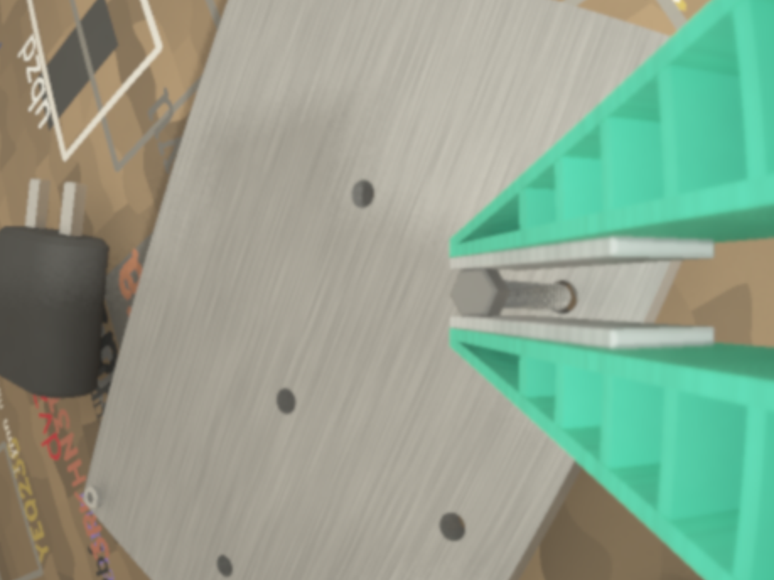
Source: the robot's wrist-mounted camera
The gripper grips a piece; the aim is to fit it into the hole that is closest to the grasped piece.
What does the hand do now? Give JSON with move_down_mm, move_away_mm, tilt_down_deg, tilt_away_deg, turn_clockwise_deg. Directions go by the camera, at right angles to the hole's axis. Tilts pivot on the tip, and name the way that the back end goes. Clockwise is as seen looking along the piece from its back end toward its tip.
{"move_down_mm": 0.0, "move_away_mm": -0.3, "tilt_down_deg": 2, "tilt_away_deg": -2, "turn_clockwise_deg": 0}
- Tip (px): (559, 297)
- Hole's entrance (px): (562, 297)
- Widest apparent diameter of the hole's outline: 34 px
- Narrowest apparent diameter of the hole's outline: 31 px
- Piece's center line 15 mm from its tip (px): (516, 294)
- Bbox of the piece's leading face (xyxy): [548, 284, 570, 309]
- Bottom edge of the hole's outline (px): (562, 314)
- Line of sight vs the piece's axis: 24°
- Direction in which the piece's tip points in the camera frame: [0.67, 0.03, 0.74]
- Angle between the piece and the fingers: 52°
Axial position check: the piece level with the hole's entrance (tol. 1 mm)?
Yes
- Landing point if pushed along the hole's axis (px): (560, 297)
